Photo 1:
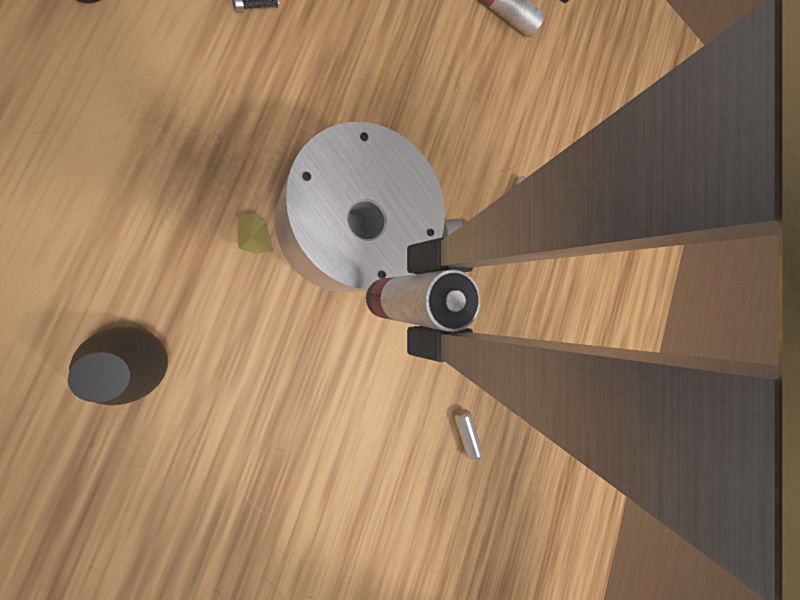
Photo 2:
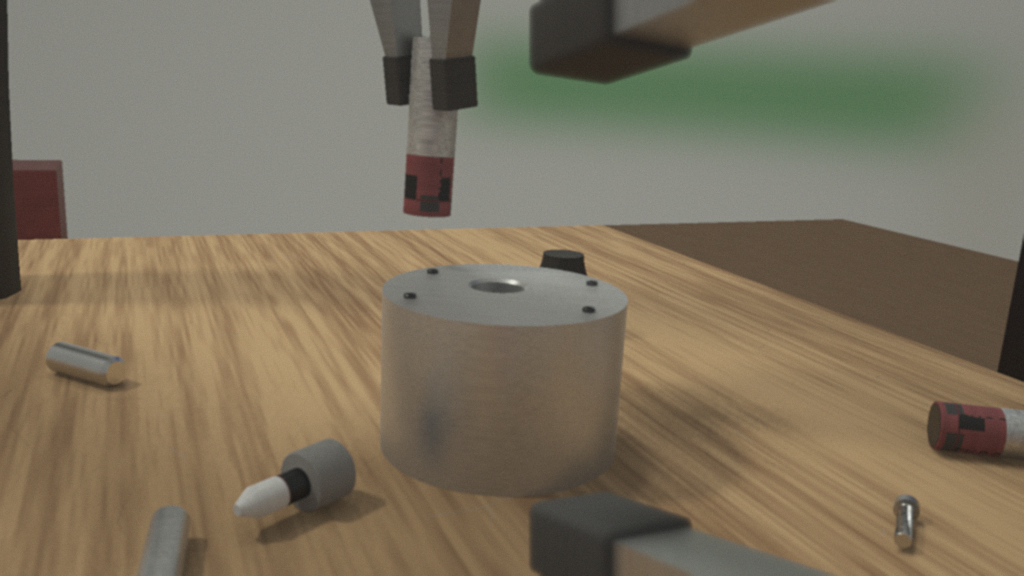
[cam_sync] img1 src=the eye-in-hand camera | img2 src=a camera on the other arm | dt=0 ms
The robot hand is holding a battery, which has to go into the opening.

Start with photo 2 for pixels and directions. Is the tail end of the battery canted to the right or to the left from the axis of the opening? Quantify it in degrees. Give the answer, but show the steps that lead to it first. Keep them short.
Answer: Tip at [426, 214]
30 mm back along its center line: [431, 135]
If it were straight, that would be at [429, 135]
The difference has a component of 2.7 px to the right
At about 2.68 px/mm, that's 2.7 / 2.68 = 1.0 mm
Its tail end leans asin(1.0 / 30) = 2° that way, so its tip points to the left
Answer: 2° right
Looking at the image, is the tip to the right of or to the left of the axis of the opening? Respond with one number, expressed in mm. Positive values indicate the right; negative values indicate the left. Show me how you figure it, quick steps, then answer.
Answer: Tip at [426, 214], opening at [498, 285]
Gap along the axis ≈ 19.7 mm
Pushed straight in, it lands at [425, 264]
Its miss has a component of 73.1 px to the left
Scale that way ≈ 2.69 px/mm
Offset = 73.1 / 2.69 = 27.2 mm
Answer: -27.2
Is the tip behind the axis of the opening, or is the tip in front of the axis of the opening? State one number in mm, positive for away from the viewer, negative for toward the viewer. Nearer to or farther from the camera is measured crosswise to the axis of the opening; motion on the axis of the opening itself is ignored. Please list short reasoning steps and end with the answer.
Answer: Photo 2: tip at [426, 214], opening at [498, 285]
Photo 1: tip at [384, 298], opening at [367, 219]
Let g be the gap along the axis, d the offset away from photo 2's camera, and s the offset to the right in photo 2
s ≈ -27.2 mm
In photo 2 it looks 25.9 mm out along the axis: 0.97 g + 0.24 d + 0.01 s = 25.9
In photo 1 it looks -12.0 mm out along the axis: 0.38 g - 0.89 d - 0.24 s = -12.0
Solving: g = 19.7 mm, d = 29.2 mm
Answer: 29.2
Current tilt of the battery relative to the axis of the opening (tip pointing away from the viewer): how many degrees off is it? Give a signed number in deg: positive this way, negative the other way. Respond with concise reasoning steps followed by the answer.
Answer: If it were straight, the battery would be seen about 80° from end-on
It's seen about 83° from end-on
Its tail end leans 83 - 80 = 3° away from the viewer, so its tip points toward the viewer
Answer: -3
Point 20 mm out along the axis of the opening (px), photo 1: [381, 211]
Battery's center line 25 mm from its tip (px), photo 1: [404, 298]
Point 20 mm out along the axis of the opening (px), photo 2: [500, 230]
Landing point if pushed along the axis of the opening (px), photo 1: [370, 298]
